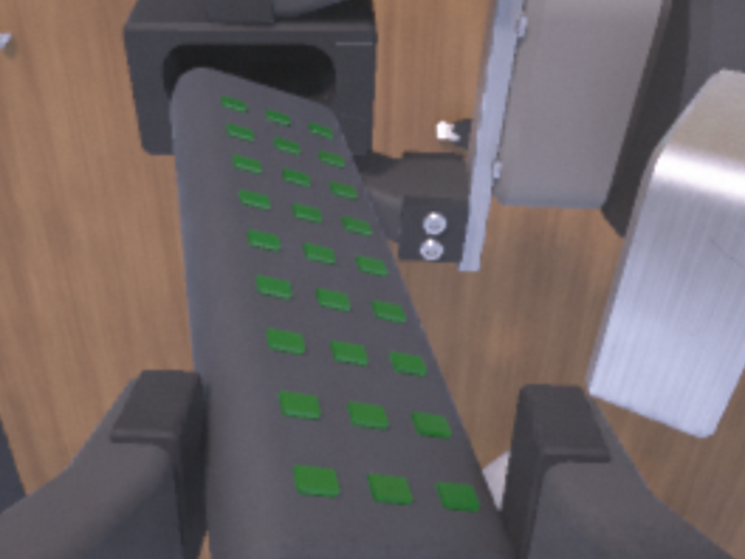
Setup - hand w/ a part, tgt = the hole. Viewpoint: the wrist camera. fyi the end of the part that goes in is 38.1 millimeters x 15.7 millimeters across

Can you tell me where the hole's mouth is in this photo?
[249, 81]
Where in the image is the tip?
[255, 116]
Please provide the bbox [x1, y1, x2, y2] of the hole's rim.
[162, 43, 335, 116]
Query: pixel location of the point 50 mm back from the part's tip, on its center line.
[288, 241]
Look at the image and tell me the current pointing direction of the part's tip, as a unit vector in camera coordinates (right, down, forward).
[-0.19, -0.68, 0.71]
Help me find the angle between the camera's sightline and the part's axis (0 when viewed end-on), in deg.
26°
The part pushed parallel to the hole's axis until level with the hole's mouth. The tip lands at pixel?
[257, 102]
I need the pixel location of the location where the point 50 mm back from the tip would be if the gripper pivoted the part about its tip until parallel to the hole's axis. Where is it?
[238, 242]
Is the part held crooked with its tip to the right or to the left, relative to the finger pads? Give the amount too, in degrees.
Left, 14°
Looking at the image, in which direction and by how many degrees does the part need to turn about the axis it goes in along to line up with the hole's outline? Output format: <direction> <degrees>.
counterclockwise 22
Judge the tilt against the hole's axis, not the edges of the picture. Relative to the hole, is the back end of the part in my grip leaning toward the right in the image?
Yes
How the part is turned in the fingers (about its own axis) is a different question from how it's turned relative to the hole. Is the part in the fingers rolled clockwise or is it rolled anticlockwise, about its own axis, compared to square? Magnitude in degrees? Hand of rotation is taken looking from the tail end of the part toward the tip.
Clockwise, 22°
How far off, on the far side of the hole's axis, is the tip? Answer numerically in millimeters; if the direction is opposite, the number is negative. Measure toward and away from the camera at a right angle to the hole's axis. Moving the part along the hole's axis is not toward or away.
4.5
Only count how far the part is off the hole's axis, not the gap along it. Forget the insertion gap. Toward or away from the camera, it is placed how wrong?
Too far away from the camera
